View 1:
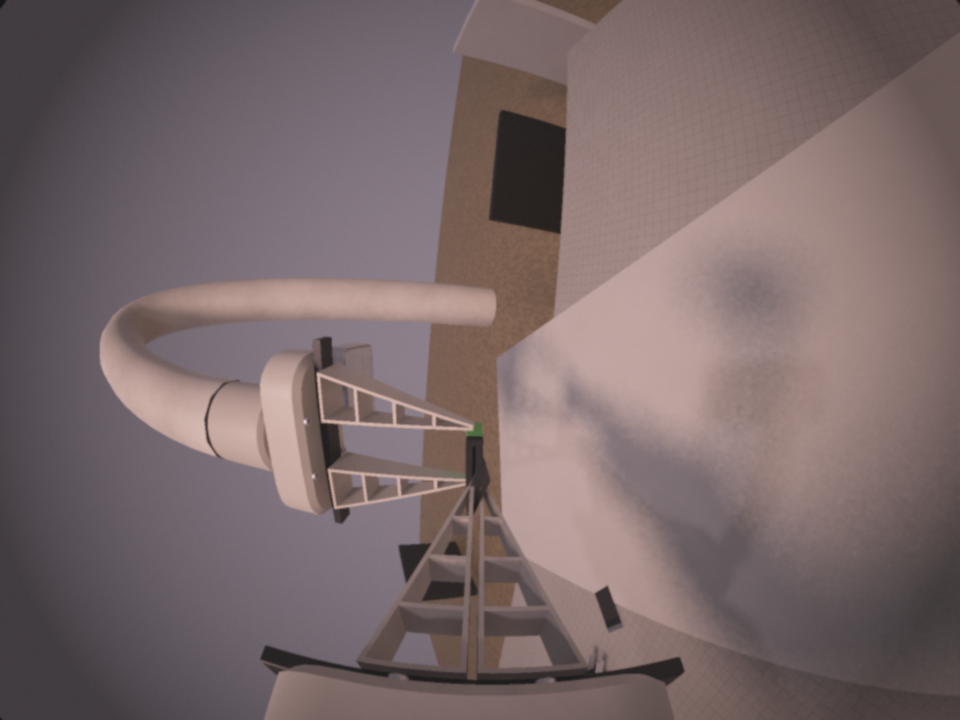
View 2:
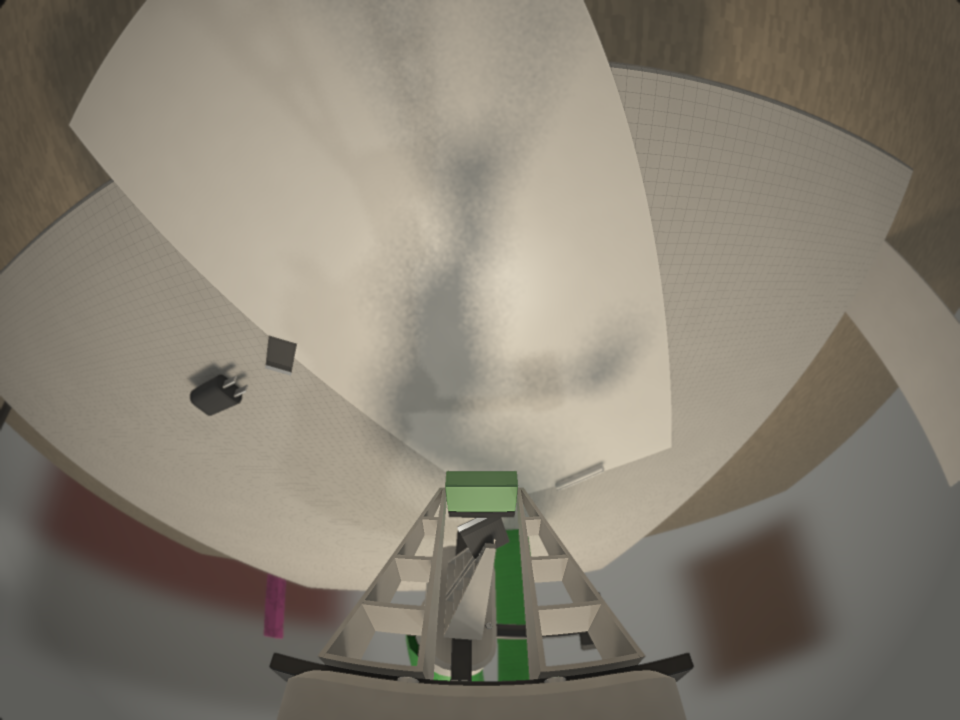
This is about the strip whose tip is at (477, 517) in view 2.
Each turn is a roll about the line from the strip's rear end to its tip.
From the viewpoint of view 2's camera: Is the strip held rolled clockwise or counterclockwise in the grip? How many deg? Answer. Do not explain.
counterclockwise, 23 degrees
